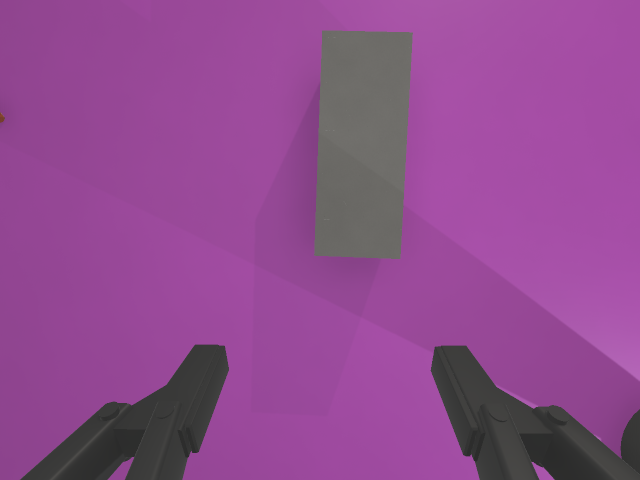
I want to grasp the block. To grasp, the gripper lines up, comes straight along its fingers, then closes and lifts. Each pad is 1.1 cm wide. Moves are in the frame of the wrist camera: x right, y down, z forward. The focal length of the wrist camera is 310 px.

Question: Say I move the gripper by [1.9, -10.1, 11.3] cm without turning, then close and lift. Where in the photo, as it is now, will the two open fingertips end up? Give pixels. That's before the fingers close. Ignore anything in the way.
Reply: [301, 157] and [402, 156]

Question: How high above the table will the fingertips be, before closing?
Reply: 3.4 cm

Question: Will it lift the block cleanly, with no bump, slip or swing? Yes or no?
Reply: Yes

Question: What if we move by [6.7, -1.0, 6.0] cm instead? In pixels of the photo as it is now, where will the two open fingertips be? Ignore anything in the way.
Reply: [382, 297] and [515, 297]

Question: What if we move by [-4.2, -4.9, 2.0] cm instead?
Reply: [141, 222] and [312, 221]

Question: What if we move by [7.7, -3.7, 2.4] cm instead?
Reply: [422, 249] and [593, 249]

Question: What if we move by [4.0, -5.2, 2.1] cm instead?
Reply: [335, 215] and [509, 213]

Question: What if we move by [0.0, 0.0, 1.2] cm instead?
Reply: [236, 345] and [420, 345]

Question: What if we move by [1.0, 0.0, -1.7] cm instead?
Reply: [244, 378] and [487, 379]

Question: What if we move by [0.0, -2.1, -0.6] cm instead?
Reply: [222, 300] and [438, 299]
